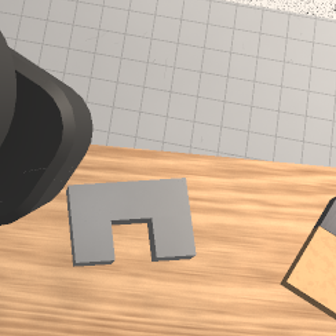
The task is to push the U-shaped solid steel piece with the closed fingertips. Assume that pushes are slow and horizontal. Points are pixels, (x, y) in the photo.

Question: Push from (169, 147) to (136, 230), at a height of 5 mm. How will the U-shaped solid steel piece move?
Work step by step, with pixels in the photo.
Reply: In the photo, it goes mostly down.
The center of mass is at (128, 218).
The push's line passes right of the center of mass.
Pushing down, right of the center of mass, turns it clockwise.
Answer: It slides, and turns clockwise by about 45° (seen from above).
